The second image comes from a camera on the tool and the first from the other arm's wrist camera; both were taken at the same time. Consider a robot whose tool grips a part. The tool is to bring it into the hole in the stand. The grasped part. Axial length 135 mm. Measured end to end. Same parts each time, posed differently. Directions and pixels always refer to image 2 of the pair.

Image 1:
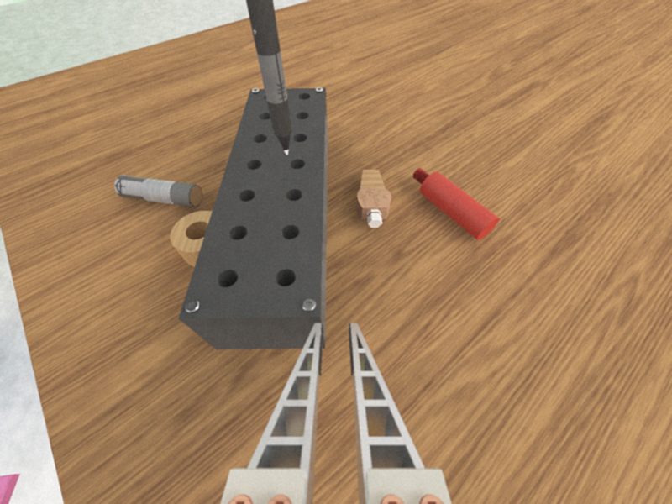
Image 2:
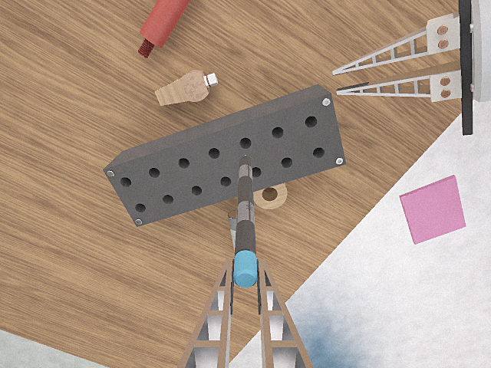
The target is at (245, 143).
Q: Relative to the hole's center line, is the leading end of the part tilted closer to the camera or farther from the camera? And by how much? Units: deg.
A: 0 deg

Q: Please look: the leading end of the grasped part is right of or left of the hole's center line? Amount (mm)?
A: 0.0 mm

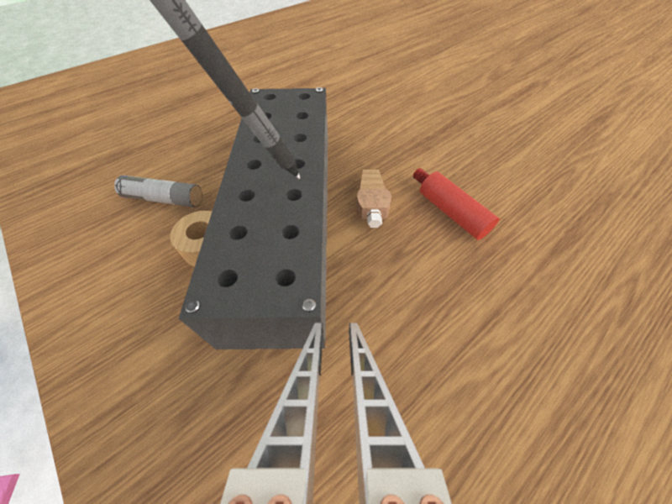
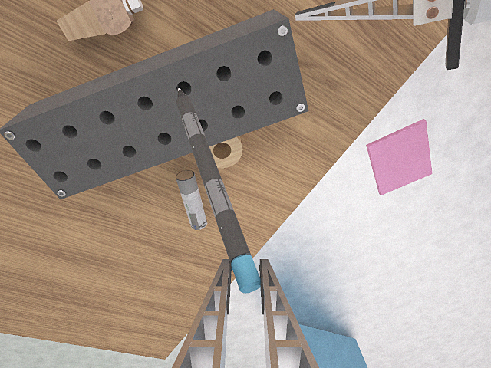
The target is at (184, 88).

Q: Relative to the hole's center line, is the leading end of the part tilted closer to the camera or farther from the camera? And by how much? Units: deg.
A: Closer, 14 deg

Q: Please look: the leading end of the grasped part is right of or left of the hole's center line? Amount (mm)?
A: Left, 3.2 mm

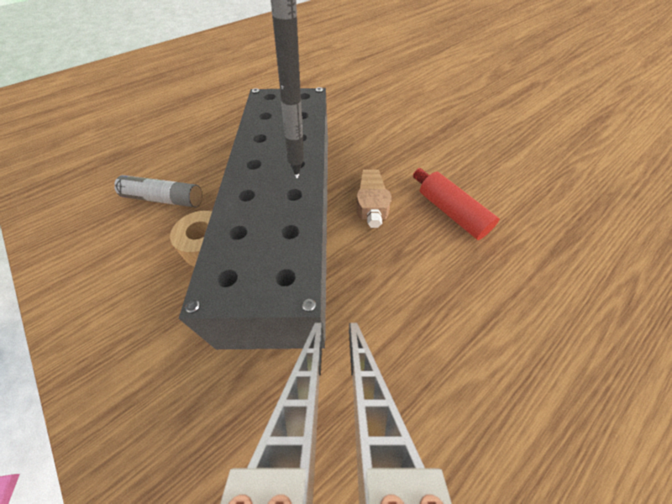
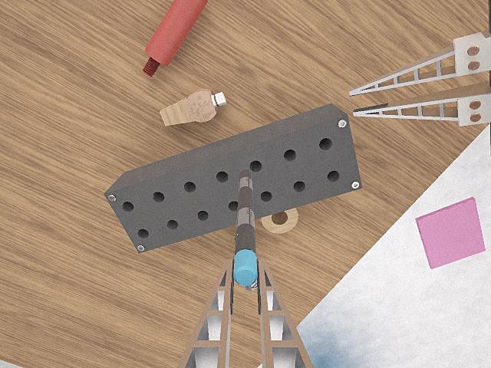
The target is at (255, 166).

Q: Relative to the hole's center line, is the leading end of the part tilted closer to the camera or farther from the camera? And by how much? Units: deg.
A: Farther, 4 deg

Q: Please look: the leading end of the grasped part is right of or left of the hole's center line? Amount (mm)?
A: Left, 8.1 mm

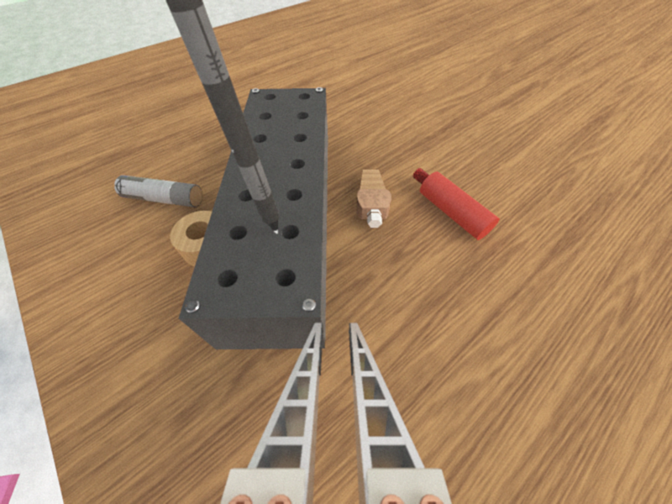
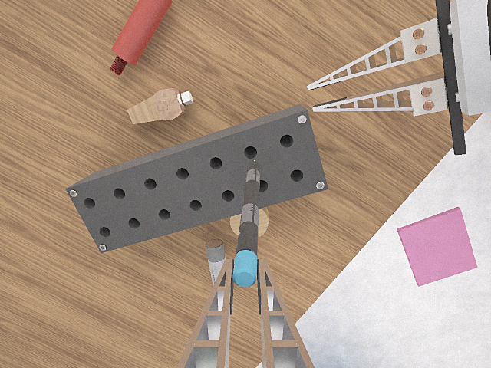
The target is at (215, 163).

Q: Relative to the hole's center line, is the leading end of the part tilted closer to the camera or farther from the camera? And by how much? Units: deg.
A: Closer, 4 deg

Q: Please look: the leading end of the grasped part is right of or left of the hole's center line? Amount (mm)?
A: Right, 28.0 mm
